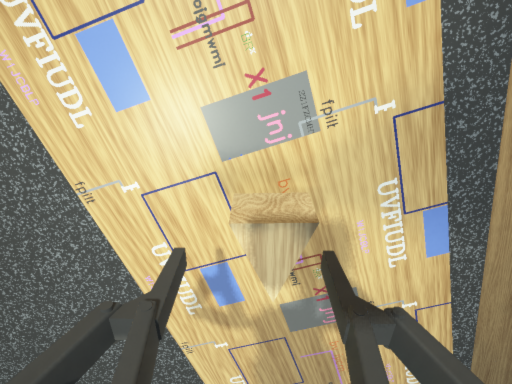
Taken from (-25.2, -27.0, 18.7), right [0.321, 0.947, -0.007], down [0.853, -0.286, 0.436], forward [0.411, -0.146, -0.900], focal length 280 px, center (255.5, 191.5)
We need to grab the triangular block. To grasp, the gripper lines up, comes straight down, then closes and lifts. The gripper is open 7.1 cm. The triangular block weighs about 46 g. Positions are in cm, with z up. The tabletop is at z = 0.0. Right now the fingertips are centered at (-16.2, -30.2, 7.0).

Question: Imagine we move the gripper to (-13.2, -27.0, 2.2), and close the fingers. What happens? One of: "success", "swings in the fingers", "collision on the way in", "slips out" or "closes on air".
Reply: collision on the way in
